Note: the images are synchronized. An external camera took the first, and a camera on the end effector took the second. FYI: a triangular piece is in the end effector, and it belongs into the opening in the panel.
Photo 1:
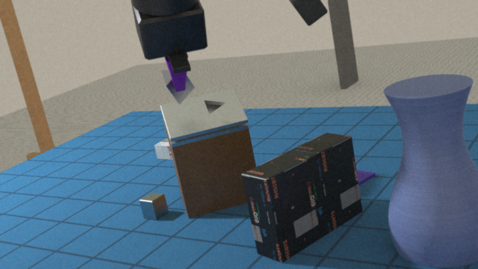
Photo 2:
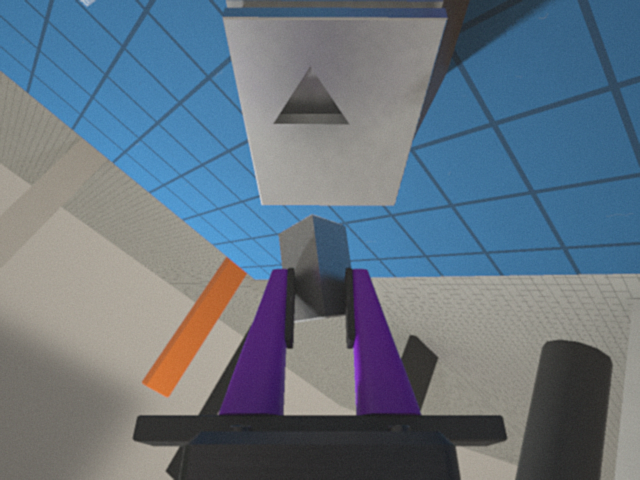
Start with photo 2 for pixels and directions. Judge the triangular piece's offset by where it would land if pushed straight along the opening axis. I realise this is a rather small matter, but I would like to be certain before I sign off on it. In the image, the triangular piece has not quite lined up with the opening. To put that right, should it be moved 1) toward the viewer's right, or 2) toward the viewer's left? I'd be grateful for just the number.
2

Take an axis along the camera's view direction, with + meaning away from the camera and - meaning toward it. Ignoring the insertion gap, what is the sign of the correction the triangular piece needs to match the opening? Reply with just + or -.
-

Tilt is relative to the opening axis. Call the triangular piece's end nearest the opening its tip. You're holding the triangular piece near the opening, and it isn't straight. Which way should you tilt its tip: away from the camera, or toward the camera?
away

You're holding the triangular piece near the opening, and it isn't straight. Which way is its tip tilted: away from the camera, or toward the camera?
toward

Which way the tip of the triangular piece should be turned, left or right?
It should be turned to the right.
